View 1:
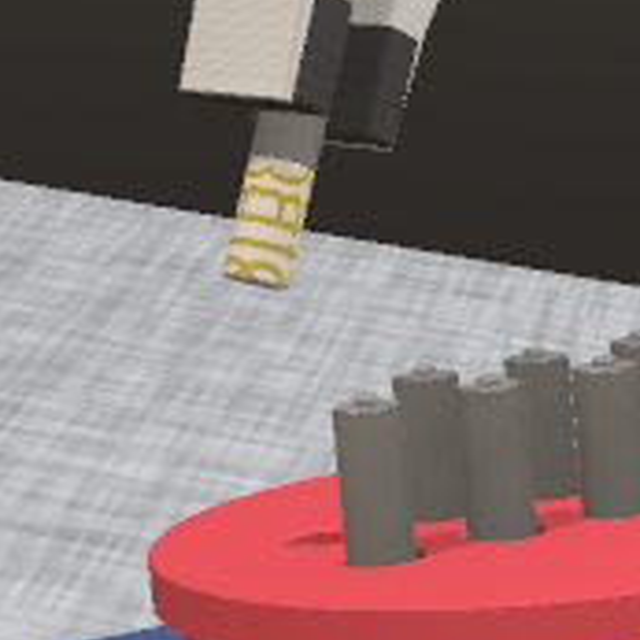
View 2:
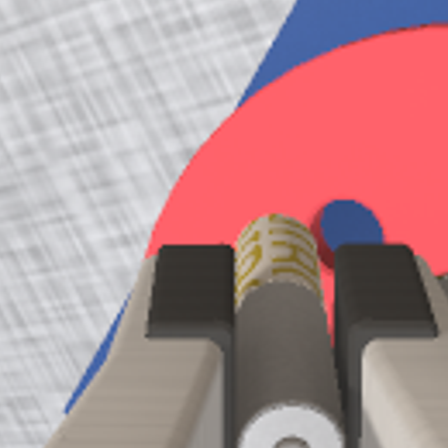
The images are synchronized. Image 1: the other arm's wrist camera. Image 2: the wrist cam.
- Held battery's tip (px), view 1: (254, 283)
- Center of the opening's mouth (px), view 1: (322, 536)
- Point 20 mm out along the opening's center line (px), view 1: (309, 408)
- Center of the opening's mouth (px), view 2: (345, 238)
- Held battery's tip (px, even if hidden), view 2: (275, 250)
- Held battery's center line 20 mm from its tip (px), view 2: (281, 326)
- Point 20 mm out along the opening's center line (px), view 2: (311, 273)
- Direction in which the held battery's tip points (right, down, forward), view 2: [-0.01, -0.21, 0.98]
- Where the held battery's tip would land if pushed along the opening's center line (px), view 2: (350, 184)
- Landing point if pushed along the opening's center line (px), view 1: (279, 533)
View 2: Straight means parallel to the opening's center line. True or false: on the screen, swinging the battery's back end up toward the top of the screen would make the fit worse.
False
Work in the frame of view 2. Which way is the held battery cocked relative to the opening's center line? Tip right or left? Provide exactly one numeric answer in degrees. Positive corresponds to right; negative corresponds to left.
-19
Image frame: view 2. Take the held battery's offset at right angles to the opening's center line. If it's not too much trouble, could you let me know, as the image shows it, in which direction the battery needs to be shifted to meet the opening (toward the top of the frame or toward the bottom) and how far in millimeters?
Toward the bottom of the frame, 8.7 mm
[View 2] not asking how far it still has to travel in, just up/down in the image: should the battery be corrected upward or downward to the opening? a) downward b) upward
a
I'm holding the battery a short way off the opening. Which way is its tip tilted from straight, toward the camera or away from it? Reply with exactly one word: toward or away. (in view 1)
toward
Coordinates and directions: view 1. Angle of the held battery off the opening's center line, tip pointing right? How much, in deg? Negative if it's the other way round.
-19
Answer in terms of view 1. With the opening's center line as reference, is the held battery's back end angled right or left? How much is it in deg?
19° right
